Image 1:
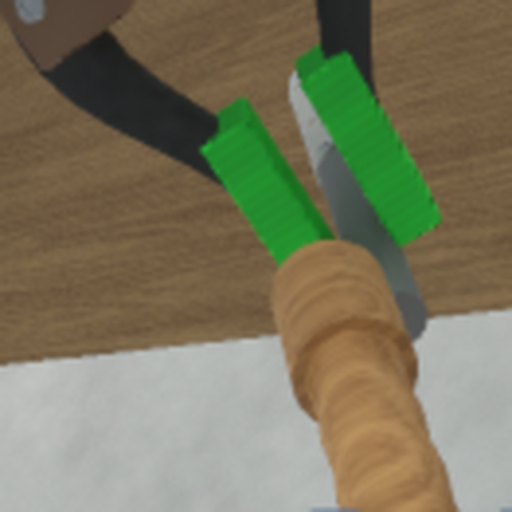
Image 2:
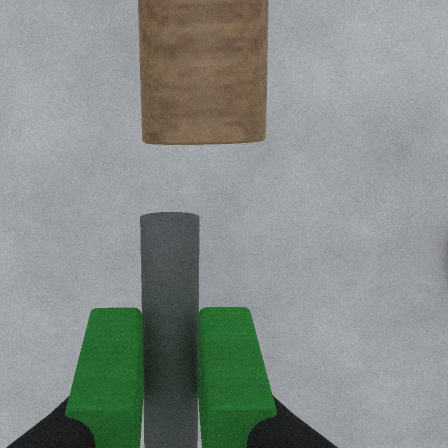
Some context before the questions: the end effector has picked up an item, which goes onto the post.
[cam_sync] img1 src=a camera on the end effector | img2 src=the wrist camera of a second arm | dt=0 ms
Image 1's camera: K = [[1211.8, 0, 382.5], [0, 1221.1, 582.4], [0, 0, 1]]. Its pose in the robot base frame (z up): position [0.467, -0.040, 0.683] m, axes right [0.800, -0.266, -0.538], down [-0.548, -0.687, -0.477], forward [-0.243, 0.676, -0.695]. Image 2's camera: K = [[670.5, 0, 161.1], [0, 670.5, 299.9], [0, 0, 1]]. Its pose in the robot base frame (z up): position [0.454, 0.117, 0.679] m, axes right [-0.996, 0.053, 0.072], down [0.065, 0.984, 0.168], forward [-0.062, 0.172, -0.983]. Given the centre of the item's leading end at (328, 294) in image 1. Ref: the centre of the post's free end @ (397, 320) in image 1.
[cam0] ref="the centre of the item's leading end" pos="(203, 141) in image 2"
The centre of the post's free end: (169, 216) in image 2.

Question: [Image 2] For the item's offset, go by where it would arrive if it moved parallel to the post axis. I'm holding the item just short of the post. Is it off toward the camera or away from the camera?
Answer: It's off toward the camera.
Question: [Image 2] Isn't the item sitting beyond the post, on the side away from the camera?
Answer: No
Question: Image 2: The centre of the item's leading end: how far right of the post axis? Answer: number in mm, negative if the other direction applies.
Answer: 5.2
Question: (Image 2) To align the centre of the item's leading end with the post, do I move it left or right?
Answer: Left
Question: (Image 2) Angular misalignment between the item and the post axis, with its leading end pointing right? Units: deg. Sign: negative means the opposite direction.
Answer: 1
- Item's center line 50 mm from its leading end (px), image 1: (395, 496)
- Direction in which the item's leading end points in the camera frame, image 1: [-0.19, -0.64, 0.74]
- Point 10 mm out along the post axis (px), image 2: (169, 156)
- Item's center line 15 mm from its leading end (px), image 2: (203, 25)
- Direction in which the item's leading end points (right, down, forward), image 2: [0.02, 0.96, 0.28]
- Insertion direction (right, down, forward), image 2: [0.01, 0.96, 0.30]
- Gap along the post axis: 13.6 mm
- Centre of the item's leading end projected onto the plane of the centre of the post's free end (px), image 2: (202, 237)
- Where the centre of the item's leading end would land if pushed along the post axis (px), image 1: (317, 253)
